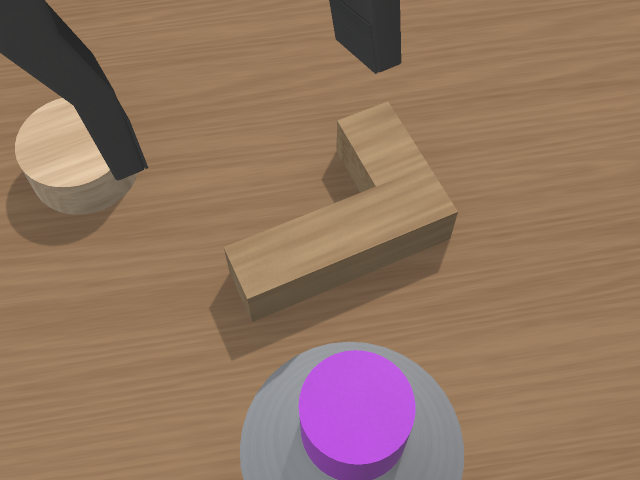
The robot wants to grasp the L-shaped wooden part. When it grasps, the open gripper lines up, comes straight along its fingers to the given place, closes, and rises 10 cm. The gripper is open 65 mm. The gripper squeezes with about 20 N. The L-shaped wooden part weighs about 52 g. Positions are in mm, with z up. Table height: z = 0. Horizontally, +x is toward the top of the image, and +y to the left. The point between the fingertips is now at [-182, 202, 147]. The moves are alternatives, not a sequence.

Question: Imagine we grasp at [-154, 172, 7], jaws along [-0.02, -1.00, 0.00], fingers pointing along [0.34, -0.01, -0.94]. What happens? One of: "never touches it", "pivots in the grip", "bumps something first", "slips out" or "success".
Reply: bumps something first

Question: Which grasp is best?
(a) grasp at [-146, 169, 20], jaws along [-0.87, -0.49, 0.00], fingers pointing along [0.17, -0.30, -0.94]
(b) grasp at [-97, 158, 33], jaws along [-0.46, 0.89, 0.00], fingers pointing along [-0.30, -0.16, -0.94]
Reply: (a)

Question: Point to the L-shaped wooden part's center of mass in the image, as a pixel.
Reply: [353, 217]

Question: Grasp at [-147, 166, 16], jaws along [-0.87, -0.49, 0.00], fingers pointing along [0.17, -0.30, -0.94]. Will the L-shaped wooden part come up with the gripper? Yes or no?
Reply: Yes

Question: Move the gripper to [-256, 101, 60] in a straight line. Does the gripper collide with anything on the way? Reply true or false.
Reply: true

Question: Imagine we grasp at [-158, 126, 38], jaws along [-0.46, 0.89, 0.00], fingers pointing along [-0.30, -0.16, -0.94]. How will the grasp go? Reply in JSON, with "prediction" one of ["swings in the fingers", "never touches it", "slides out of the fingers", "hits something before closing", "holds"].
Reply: {"prediction": "never touches it"}

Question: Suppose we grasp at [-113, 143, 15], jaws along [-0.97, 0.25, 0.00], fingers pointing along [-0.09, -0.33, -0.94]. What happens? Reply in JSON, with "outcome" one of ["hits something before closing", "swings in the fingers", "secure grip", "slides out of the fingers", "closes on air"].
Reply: {"outcome": "hits something before closing"}

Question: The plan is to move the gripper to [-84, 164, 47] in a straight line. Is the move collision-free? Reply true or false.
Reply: true

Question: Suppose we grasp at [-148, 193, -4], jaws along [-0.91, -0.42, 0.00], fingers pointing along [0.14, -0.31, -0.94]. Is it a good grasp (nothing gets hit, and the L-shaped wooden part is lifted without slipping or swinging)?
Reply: No

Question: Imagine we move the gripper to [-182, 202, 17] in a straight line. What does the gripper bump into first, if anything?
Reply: The L-shaped wooden part
